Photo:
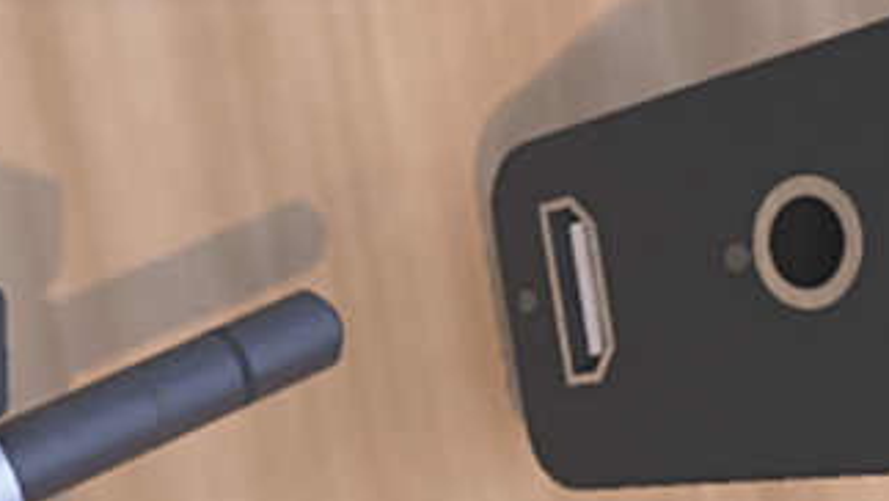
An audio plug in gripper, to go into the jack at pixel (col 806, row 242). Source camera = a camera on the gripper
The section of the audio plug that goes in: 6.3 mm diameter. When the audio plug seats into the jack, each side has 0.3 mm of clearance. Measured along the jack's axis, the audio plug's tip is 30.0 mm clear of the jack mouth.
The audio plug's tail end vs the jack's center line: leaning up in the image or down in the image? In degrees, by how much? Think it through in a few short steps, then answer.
Tip at (324, 324)
20 mm back along its center line: (104, 424)
If it were straight, that would be at (89, 368)
The difference has a component of 57.9 px down in the image
At about 14.1 px/mm, that's 57.9 / 14.1 = 4.1 mm
Its tail end leans asin(4.1 / 20) = 12° that way, so its tip points up in the image
=> 12° down
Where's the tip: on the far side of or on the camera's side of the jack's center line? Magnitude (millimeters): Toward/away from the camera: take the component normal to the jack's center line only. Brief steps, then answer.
Tip at (324, 324), jack at (806, 242)
Gap along the axis ≈ 30.0 mm
Pushed straight in, it lands at (632, 266)
Its miss has a component of 175.4 px away from the camera
Scale that way ≈ 10.09 px/mm
Offset = 175.4 / 10.09 = 17.4 mm
=> 17.4 mm to the far side
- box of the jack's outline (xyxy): [768, 194, 846, 290]
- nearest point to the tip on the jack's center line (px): (472, 306)
